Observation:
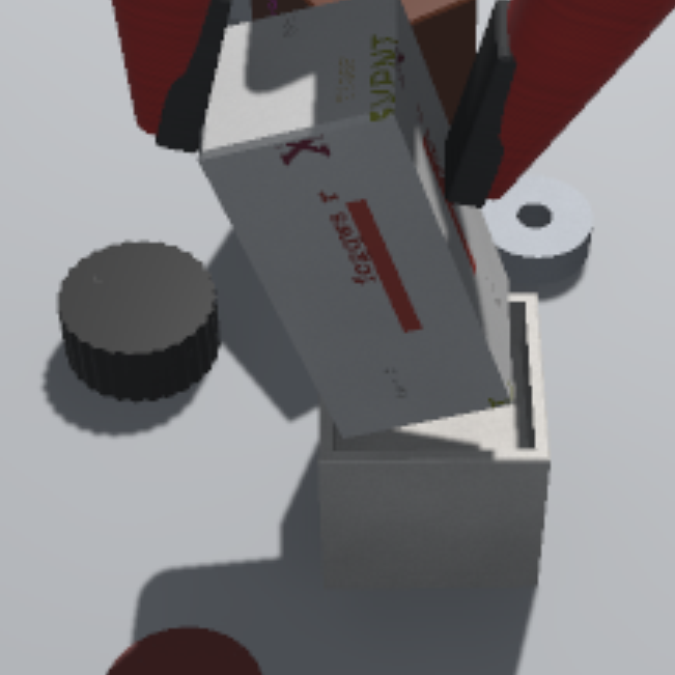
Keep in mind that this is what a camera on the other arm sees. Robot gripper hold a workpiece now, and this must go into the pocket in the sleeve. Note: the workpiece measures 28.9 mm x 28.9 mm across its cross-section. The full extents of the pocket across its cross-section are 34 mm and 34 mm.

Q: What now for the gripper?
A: Tilt the workpiece's tail end 18° to the right, pivoting on its tip. Shift the workpiece 4 mm away from the viewer. Then slide it straight in.
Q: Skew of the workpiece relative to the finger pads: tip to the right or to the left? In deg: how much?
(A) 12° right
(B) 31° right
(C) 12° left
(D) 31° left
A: B
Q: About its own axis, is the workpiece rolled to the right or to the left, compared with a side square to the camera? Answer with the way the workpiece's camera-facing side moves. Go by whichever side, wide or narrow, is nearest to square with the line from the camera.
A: left
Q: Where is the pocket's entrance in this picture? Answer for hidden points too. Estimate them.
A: (432, 373)
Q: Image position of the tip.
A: (428, 360)
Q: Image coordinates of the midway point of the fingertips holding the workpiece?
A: (324, 148)
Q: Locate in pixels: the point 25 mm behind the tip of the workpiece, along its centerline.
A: (382, 257)
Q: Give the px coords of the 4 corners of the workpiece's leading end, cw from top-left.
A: (353, 318), (504, 286), (508, 405), (349, 436)
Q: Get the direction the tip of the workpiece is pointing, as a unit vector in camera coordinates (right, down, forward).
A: [0.24, 0.61, 0.75]
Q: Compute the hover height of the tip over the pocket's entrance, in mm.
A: 8
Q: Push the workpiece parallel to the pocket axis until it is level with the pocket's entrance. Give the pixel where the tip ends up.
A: (427, 391)
